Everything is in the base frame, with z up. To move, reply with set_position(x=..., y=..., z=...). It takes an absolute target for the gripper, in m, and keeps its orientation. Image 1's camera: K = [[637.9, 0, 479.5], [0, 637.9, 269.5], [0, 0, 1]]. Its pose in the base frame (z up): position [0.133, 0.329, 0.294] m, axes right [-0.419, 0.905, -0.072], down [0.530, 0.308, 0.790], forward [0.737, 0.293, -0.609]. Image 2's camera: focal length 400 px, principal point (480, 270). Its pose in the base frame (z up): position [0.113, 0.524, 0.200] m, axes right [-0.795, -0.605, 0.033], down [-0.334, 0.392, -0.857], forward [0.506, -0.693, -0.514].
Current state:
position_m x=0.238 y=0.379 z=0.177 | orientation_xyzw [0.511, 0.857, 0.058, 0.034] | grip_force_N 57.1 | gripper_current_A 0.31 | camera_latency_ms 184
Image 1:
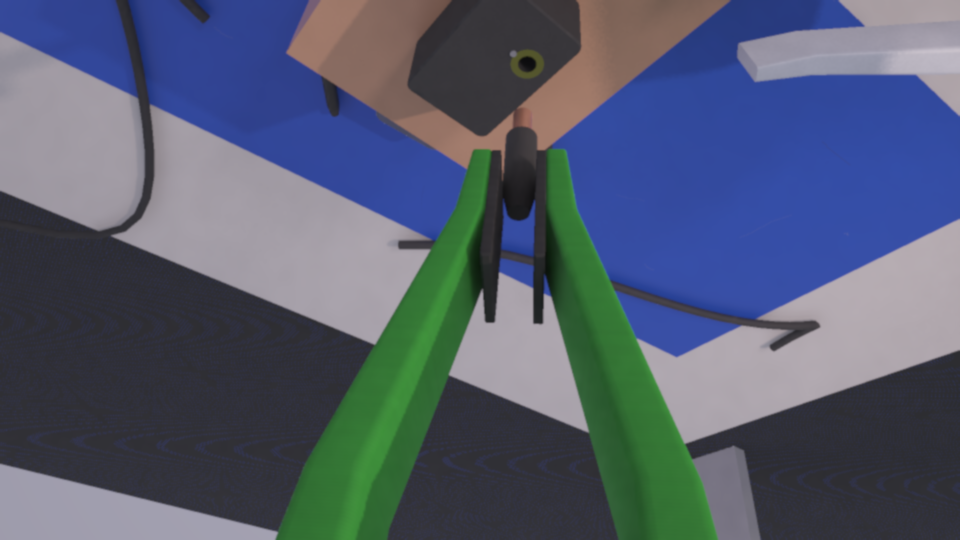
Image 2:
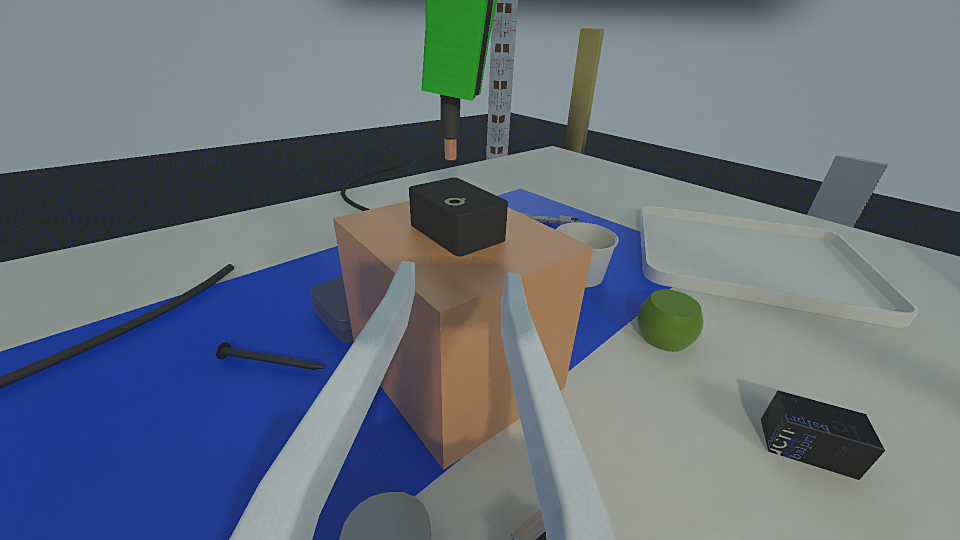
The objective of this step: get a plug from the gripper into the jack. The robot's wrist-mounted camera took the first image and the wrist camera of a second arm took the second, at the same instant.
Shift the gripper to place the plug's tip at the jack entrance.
set_position(x=0.236, y=0.379, z=0.156)
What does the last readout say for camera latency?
184 ms
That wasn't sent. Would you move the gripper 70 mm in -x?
set_position(x=0.168, y=0.379, z=0.177)
